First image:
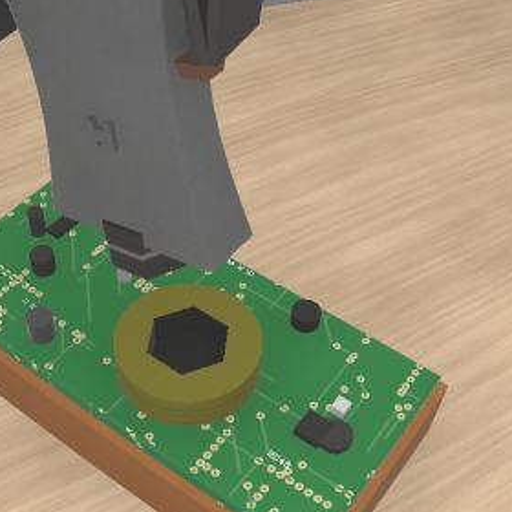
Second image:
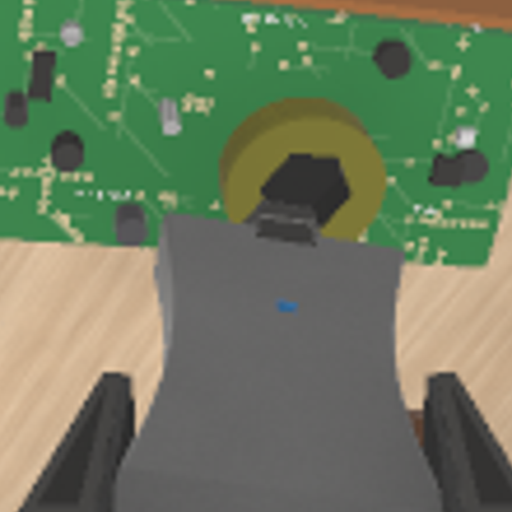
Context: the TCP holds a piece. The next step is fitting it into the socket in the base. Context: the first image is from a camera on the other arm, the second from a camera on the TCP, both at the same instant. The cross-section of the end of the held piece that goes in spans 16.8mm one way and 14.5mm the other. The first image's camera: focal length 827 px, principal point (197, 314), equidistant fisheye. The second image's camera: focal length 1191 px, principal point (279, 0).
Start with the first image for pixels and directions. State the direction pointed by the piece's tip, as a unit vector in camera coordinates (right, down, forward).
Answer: [0.13, 0.72, 0.68]
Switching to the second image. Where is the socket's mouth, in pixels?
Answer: (306, 191)
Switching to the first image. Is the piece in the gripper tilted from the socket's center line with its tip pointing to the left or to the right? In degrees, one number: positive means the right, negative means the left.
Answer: 8
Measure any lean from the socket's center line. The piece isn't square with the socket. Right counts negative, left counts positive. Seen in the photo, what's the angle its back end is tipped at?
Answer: 8°
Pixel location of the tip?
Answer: (154, 252)
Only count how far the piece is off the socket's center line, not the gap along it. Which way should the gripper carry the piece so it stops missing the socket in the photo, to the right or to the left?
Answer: It should carry it to the right.
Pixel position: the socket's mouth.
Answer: (187, 339)
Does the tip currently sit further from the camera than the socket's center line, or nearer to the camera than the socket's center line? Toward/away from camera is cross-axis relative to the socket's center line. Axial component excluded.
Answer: further
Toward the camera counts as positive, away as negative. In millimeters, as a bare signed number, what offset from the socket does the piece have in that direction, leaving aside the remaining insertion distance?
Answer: -6.6
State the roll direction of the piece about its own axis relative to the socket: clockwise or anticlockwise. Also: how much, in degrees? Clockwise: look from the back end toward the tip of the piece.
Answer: 1° anticlockwise
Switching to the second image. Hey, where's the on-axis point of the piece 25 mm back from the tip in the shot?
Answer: (279, 328)
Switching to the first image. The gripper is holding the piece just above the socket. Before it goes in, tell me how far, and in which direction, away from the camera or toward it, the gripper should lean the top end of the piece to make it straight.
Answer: 8 degrees, toward the camera
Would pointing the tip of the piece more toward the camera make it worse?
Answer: Yes
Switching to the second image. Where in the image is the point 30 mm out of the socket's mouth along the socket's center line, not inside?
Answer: (344, 288)
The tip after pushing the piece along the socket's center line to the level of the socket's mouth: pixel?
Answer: (260, 182)
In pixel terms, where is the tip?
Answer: (279, 239)
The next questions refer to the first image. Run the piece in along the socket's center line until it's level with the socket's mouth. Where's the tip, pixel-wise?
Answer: (157, 314)
